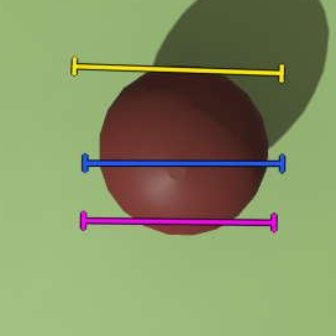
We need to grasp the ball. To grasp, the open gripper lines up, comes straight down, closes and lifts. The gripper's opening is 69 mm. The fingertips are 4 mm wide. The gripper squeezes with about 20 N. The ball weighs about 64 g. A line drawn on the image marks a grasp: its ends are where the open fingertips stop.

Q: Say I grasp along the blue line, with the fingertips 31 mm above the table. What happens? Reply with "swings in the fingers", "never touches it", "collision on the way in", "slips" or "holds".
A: holds
